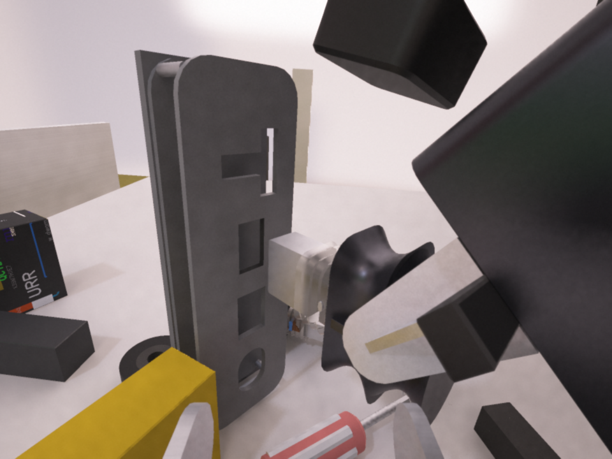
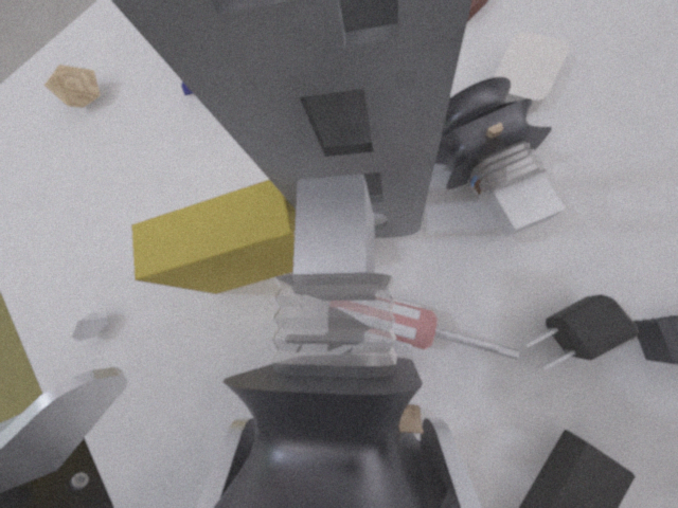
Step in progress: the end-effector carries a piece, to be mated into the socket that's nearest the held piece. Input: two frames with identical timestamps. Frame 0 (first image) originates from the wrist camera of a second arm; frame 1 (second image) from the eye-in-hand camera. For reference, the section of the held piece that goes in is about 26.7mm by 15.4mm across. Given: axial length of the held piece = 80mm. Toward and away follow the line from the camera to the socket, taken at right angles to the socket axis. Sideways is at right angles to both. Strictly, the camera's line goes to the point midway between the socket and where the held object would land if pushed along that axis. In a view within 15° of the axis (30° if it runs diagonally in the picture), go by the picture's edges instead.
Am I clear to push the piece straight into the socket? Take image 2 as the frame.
Yes. It's lined up and straight, so guide it straight in.
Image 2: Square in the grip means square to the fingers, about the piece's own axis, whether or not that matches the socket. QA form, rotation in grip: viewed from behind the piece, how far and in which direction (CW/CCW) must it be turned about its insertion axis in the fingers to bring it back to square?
11° CW
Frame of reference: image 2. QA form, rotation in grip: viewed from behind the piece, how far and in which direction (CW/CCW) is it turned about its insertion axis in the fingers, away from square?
11° CCW
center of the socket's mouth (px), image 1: (251, 246)
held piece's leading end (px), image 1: (280, 261)
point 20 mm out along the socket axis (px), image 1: (278, 260)
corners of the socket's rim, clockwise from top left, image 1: (238, 224), (264, 217), (263, 265), (239, 274)
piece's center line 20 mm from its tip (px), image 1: (311, 277)
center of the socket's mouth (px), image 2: (341, 128)
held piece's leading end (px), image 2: (341, 199)
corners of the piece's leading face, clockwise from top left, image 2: (300, 179), (363, 173), (372, 214), (325, 217)
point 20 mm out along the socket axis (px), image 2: (341, 194)
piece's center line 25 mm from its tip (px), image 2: (340, 293)
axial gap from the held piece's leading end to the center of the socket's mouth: 21.4 mm
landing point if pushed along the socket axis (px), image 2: (341, 128)
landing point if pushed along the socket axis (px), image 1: (251, 246)
